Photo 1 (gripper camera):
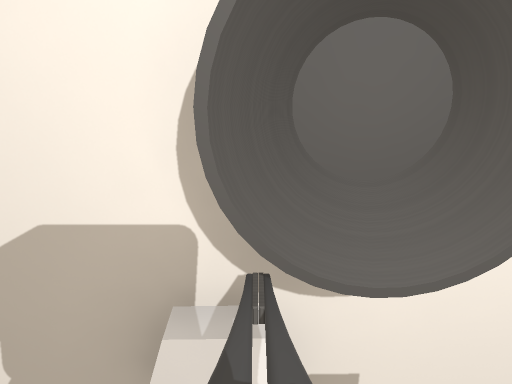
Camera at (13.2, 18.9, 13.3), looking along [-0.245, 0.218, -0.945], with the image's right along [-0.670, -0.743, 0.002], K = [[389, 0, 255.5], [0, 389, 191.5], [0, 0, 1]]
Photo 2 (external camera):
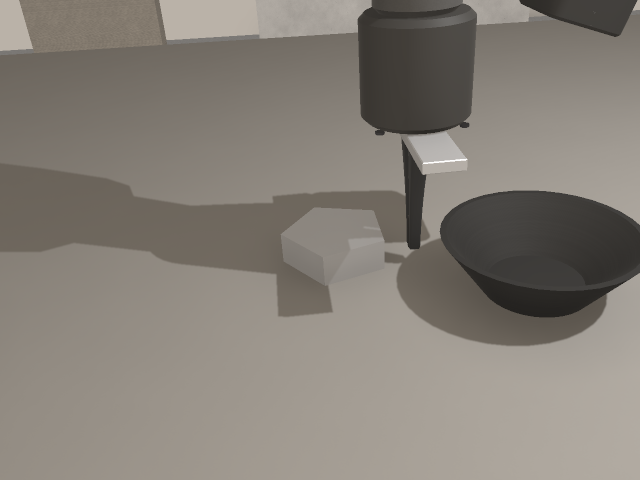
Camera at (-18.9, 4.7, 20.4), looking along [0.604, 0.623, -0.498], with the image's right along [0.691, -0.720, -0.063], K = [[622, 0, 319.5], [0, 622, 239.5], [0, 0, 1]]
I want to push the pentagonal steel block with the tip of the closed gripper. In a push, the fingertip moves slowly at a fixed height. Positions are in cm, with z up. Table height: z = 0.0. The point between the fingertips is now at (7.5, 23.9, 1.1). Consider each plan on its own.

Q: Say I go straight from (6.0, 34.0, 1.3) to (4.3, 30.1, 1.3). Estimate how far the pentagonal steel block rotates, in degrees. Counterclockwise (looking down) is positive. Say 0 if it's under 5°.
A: 12

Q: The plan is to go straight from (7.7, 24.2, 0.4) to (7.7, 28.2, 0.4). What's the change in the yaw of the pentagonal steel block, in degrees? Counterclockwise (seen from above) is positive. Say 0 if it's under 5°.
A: 21

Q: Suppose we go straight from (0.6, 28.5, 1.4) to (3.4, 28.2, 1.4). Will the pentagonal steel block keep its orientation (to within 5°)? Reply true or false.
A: true

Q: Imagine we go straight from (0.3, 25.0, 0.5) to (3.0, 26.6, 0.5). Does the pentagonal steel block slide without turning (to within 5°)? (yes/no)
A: yes

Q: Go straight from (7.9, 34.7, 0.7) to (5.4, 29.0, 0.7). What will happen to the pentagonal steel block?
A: It slides along with almost no turn.

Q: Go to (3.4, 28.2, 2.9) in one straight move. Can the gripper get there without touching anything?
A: No

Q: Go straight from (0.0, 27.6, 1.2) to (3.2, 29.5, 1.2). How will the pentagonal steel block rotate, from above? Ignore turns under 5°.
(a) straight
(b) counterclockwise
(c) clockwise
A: c

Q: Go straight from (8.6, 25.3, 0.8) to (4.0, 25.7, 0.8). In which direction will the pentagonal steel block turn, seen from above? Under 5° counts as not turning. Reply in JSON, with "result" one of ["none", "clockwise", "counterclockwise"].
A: {"result": "clockwise"}

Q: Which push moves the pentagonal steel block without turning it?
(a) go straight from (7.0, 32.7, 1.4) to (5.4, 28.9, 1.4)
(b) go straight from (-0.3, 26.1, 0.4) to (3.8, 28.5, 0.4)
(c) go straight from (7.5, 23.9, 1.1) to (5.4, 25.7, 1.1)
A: (a)
